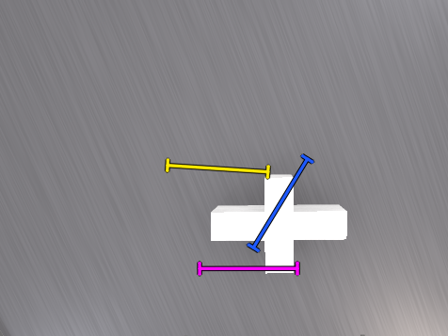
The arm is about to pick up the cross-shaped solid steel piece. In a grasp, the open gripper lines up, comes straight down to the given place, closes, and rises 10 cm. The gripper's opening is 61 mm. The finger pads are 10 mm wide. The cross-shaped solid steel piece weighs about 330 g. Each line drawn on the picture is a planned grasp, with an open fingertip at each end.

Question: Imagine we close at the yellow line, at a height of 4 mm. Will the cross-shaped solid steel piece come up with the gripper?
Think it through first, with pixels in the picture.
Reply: Open fingertips: (167, 165) and (267, 171)
Way in: a finger hits the cross-shaped solid steel piece at (267, 177).
Answer: No
